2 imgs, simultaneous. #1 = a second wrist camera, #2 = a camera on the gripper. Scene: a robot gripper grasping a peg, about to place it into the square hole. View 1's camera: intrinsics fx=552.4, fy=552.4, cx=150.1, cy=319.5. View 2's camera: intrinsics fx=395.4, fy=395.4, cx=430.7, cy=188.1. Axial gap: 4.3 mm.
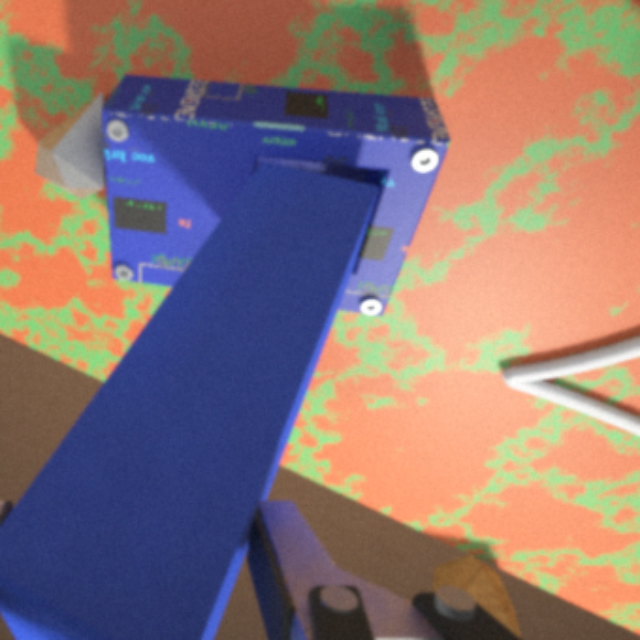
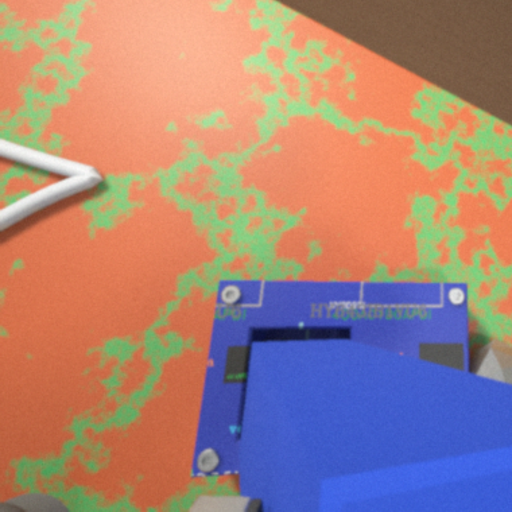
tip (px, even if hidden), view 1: (308, 220)
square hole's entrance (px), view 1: (308, 218)
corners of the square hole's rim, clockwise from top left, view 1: (257, 158), (386, 171), (354, 272), (243, 257)
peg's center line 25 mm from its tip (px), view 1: (285, 265)
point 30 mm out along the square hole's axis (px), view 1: (307, 276)
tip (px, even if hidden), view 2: (296, 389)
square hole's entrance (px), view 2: (297, 381)
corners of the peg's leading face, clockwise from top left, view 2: (255, 345), (342, 342), (336, 433), (243, 444)
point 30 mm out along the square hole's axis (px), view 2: (285, 400)
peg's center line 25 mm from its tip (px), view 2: (307, 404)
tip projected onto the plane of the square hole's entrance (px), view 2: (298, 387)
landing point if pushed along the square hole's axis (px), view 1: (309, 212)

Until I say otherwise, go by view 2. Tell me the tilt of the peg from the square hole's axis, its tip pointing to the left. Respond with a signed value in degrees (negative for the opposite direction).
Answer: +14

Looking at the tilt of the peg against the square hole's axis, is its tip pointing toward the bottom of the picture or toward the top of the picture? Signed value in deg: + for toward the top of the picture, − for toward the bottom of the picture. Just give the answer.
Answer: -1

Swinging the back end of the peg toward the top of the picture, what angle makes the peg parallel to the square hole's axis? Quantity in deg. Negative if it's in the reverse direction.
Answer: -1

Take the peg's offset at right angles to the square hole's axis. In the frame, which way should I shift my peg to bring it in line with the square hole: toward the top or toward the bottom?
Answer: top
